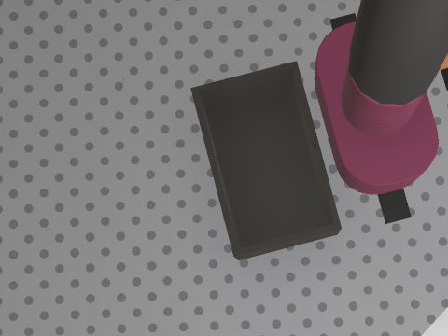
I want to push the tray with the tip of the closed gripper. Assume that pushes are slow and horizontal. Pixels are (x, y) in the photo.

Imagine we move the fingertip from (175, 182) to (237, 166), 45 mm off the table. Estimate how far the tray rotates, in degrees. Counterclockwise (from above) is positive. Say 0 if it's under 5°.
0

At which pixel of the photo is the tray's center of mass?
(266, 165)
